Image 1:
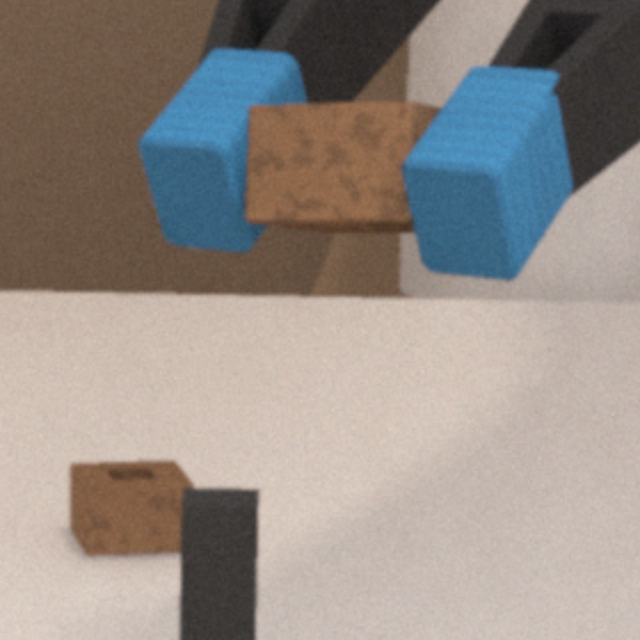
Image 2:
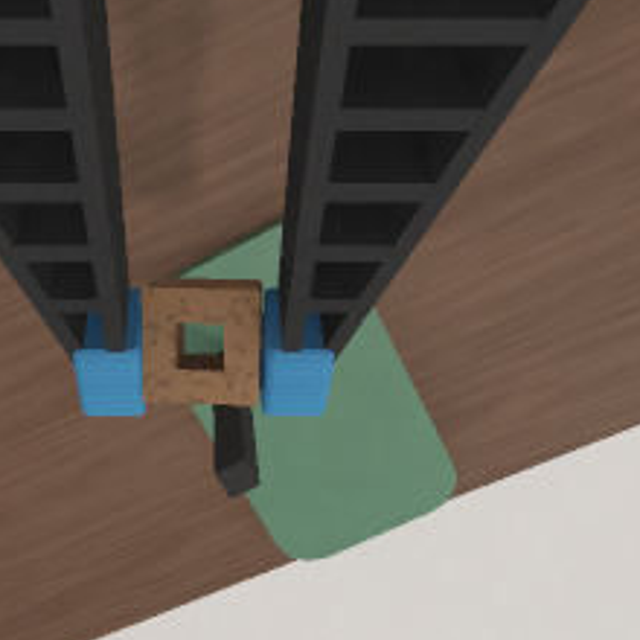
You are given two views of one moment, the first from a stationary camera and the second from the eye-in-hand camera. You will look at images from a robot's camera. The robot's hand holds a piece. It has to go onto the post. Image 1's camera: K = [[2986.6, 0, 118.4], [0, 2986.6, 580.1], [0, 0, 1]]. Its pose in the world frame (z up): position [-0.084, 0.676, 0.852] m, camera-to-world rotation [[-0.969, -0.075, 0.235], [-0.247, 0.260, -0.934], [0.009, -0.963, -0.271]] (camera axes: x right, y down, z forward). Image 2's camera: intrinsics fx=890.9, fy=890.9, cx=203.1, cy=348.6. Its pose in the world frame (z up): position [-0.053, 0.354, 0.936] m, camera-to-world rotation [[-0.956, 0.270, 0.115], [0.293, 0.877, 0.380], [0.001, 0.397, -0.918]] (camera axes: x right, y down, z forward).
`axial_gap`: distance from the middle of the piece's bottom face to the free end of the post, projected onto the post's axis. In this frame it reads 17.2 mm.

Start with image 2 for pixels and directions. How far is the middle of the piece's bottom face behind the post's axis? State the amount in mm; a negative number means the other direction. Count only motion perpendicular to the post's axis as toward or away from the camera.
-37.1

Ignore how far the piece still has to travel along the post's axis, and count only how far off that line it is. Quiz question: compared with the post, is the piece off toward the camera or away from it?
Toward it

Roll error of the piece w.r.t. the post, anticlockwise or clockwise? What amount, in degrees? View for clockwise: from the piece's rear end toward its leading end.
clockwise, 29°

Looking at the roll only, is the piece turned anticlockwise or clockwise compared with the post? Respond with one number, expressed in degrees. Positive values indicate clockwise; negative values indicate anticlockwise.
29

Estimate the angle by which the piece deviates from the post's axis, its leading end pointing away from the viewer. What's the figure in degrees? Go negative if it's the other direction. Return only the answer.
11

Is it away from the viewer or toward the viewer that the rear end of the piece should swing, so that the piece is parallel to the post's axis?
away

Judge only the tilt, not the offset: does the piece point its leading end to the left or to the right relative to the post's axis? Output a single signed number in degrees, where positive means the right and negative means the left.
5
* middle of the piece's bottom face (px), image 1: (364, 227)
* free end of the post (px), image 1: (220, 497)
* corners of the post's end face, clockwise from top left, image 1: (183, 487), (259, 488), (258, 507), (181, 506)
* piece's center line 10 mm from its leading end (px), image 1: (368, 119)
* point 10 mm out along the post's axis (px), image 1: (222, 379)
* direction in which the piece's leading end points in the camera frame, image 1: [-0.03, 1.00, 0.06]
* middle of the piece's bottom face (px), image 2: (207, 332)
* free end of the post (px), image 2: (237, 479)
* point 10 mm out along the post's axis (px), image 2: (239, 509)
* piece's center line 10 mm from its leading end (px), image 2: (200, 346)
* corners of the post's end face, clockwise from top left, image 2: (214, 473), (244, 459), (260, 485), (230, 499)
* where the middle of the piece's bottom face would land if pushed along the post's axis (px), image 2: (206, 294)
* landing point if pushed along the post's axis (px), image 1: (358, 409)
